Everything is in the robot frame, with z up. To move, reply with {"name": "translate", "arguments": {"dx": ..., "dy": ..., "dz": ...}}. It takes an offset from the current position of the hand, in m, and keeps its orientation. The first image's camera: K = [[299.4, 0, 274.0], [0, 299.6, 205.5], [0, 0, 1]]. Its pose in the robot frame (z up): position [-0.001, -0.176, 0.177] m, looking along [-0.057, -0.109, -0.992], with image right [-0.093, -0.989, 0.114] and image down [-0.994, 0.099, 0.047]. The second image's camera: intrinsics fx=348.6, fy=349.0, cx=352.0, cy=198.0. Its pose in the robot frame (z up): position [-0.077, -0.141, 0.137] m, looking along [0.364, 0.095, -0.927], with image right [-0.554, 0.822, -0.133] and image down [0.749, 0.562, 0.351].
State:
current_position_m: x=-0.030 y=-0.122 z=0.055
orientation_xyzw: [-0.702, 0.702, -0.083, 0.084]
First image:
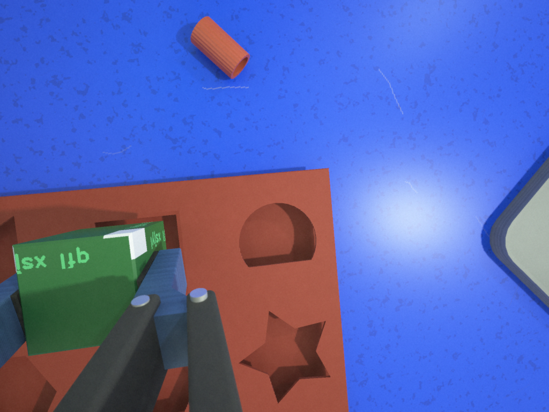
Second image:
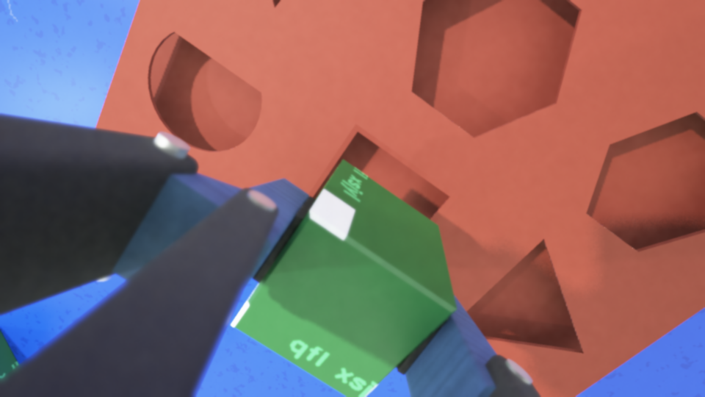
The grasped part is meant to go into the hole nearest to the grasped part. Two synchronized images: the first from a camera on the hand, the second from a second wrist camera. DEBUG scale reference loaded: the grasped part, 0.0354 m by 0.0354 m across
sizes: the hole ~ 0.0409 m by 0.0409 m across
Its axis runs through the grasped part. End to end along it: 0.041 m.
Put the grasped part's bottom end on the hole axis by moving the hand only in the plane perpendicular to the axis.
{"name": "translate", "arguments": {"dx": -0.002, "dy": 0.002, "dz": 0.000}}
